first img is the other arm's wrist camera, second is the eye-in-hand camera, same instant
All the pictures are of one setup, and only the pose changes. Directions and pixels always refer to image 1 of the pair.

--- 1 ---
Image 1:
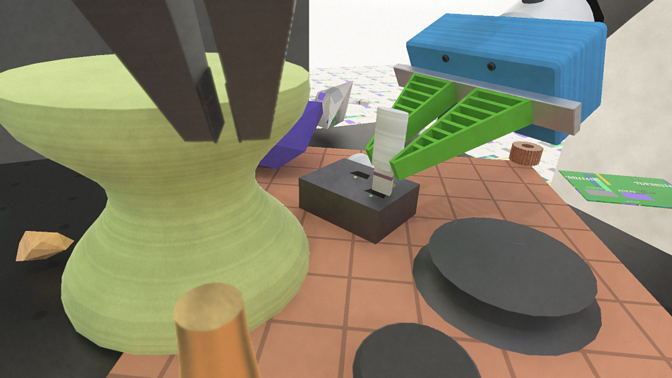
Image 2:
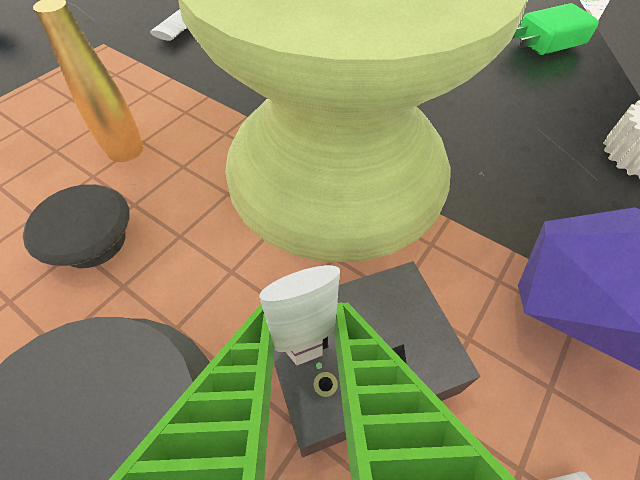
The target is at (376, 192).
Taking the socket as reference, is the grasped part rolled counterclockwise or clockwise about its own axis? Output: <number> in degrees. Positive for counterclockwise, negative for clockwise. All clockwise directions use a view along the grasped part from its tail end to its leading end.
1.9
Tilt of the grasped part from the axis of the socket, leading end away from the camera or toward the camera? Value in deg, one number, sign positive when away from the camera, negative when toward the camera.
0.1
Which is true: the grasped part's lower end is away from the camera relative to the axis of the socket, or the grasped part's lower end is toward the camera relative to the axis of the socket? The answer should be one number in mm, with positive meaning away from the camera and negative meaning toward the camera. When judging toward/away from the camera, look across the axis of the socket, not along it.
1.3

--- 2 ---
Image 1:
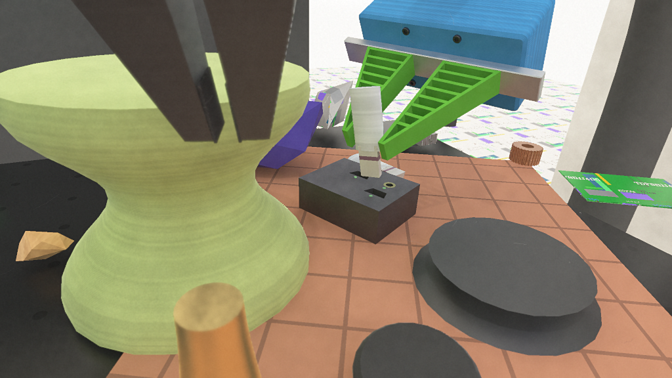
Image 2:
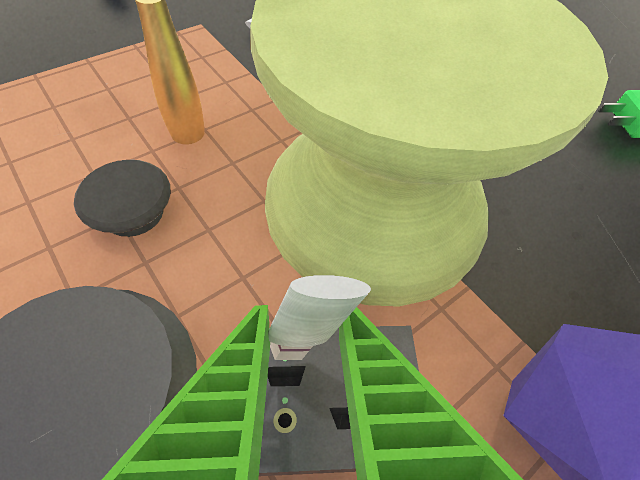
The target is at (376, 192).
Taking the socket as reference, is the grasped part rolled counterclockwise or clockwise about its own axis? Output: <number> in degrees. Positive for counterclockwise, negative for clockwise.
2.5
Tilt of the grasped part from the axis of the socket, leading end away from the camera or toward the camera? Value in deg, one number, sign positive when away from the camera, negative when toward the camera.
-6.5
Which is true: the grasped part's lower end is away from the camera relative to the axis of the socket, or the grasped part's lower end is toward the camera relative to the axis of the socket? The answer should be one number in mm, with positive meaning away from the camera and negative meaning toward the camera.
-3.3

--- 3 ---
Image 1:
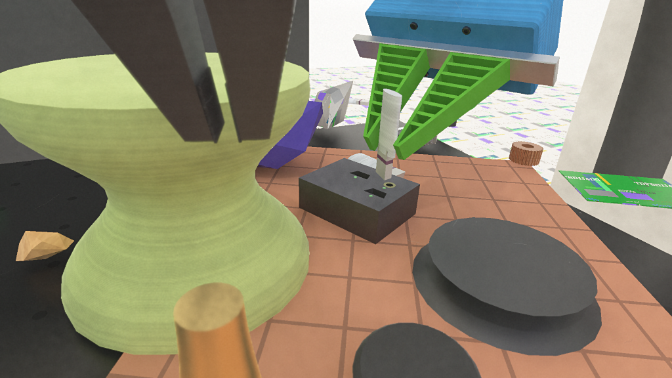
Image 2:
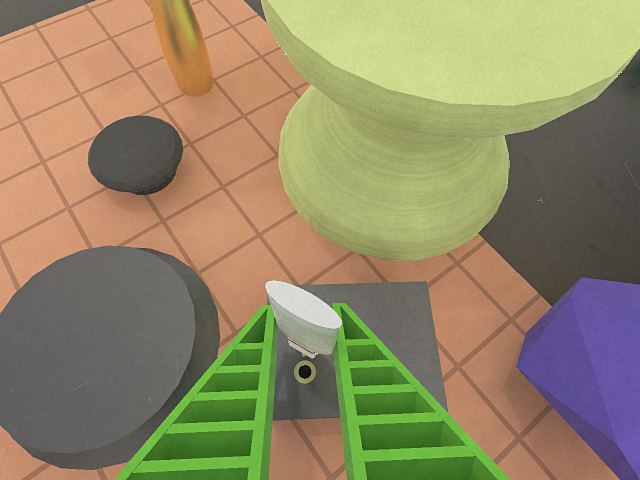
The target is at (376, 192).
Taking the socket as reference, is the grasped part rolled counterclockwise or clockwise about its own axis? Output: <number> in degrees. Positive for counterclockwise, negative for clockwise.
-31.6
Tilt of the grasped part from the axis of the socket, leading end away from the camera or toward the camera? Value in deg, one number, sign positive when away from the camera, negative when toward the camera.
0.0
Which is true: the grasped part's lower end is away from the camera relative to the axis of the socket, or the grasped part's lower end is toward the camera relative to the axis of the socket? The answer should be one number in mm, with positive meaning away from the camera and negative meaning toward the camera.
6.0

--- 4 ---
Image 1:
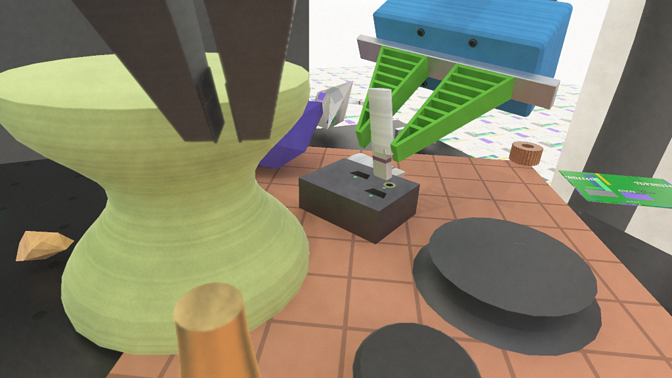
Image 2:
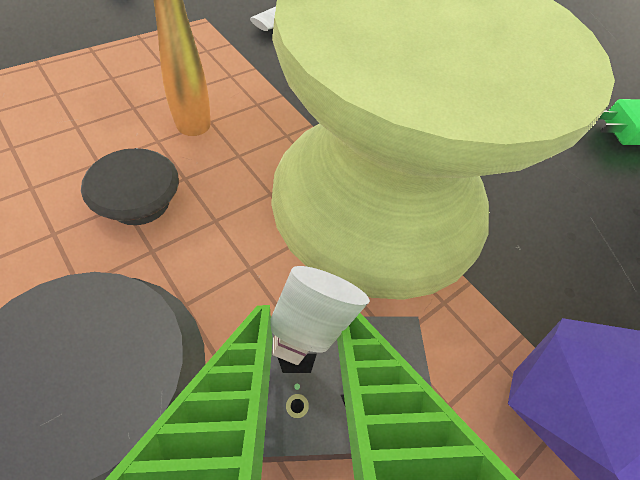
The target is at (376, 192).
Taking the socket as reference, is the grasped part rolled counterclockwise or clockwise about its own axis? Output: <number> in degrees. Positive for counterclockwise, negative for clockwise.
-20.2
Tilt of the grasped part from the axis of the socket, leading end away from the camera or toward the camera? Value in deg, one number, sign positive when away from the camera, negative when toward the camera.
-4.5
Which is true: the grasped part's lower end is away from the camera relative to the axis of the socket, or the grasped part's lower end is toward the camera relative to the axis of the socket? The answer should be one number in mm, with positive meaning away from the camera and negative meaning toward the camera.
-2.0

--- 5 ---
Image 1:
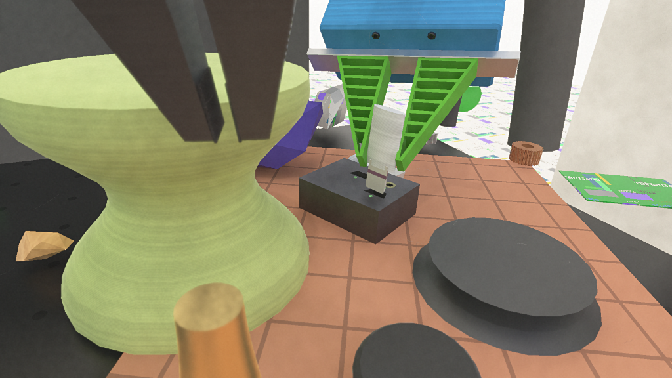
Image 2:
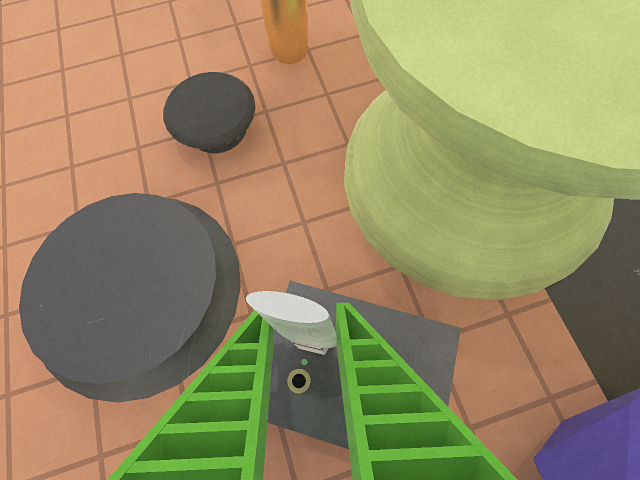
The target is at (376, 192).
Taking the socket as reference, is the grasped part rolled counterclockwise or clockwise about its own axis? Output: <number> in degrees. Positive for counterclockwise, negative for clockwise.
2.3
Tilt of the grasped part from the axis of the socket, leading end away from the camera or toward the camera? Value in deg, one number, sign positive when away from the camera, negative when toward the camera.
3.2
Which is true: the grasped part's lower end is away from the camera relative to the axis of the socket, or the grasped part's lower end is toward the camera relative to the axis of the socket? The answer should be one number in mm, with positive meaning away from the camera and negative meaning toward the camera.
2.3

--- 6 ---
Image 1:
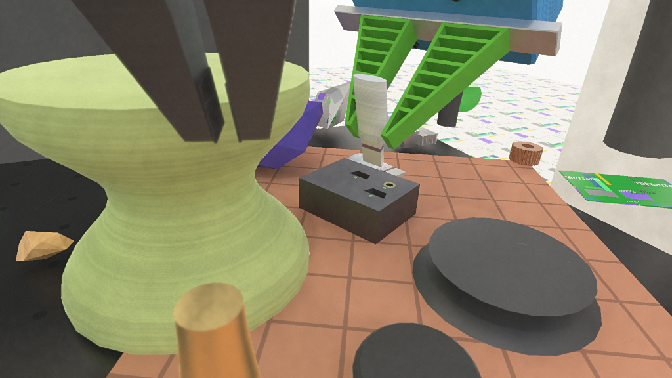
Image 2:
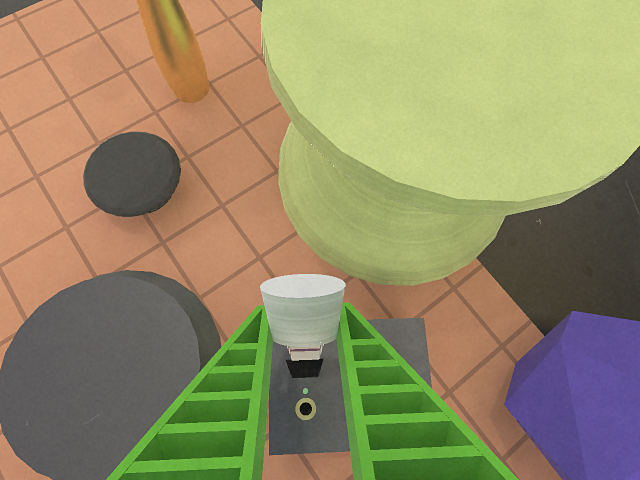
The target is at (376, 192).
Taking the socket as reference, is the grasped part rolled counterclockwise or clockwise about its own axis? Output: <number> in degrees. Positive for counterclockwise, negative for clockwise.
0.0
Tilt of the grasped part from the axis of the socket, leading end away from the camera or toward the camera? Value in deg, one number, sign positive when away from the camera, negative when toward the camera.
13.0
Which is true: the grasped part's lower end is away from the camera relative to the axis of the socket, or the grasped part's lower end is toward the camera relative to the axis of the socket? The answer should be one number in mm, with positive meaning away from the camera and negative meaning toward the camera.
-4.2
